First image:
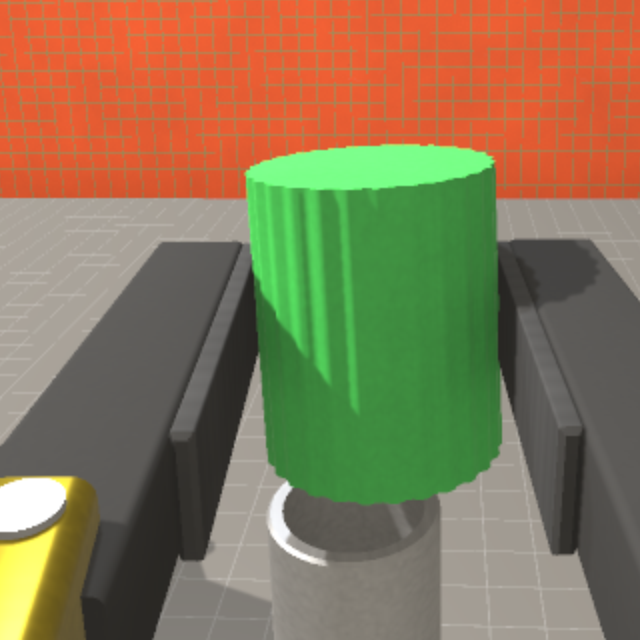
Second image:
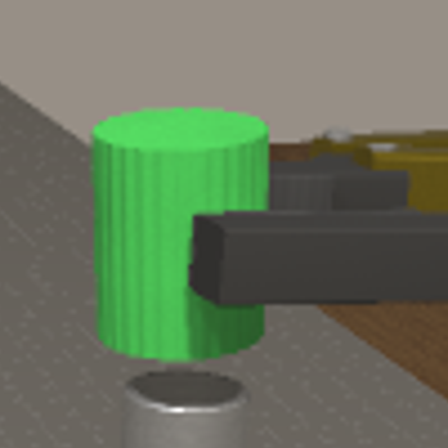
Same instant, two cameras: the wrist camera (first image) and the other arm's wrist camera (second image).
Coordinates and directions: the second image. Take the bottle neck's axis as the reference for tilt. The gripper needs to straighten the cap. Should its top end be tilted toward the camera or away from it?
away
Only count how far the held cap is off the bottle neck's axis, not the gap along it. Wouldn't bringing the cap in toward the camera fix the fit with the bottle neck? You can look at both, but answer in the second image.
Yes
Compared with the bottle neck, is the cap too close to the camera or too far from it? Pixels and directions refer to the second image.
Too far
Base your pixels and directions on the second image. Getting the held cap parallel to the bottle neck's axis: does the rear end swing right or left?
right
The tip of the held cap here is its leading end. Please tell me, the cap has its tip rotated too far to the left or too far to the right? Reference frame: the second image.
Too far to the right.
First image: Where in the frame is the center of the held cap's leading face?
(384, 439)
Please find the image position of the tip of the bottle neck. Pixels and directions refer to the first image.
(354, 505)
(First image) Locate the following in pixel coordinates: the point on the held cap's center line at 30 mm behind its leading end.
(370, 169)
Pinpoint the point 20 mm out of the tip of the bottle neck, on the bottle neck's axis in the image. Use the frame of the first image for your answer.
(348, 340)
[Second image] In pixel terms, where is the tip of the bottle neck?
(186, 389)
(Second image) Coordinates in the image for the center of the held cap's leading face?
(180, 331)
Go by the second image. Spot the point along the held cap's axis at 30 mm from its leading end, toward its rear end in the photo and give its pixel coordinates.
(180, 132)
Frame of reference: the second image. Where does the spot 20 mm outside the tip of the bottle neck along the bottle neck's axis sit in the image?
(194, 259)
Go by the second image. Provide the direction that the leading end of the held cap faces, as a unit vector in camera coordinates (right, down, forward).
[0.03, 0.87, 0.48]
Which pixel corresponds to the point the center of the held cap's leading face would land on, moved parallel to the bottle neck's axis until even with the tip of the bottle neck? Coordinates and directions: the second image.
(177, 382)
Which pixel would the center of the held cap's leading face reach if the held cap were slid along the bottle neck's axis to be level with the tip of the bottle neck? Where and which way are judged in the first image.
(385, 503)
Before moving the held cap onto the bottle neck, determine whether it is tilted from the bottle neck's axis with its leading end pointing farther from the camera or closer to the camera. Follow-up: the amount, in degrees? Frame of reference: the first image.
closer, 4 degrees
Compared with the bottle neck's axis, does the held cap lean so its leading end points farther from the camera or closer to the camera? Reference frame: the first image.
closer
